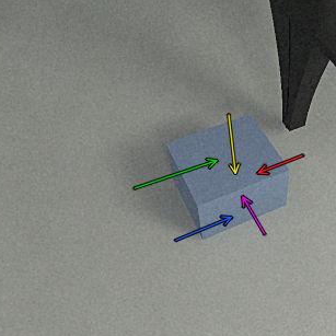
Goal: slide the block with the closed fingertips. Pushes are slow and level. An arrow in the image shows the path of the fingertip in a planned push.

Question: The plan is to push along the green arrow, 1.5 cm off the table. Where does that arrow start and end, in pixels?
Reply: From (134, 188) to (216, 160)

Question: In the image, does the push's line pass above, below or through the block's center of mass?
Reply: Above it

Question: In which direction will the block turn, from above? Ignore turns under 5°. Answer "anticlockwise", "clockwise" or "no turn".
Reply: clockwise
